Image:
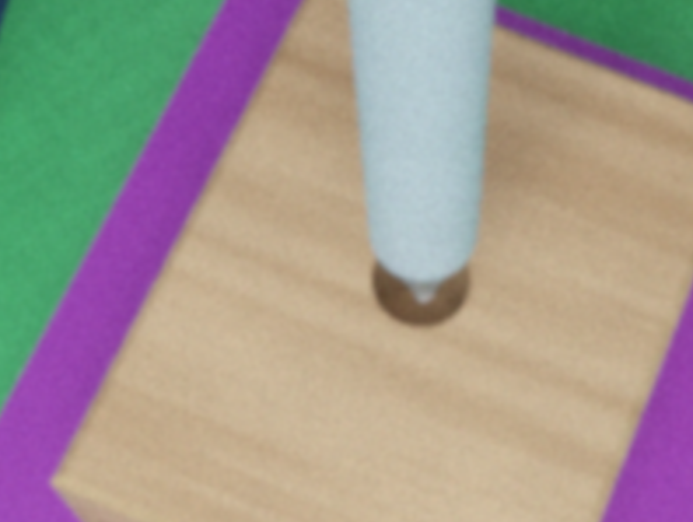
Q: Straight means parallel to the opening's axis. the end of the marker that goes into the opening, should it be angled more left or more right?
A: left

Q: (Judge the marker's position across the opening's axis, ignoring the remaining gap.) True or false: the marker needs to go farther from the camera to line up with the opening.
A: True

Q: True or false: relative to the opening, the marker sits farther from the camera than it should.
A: False
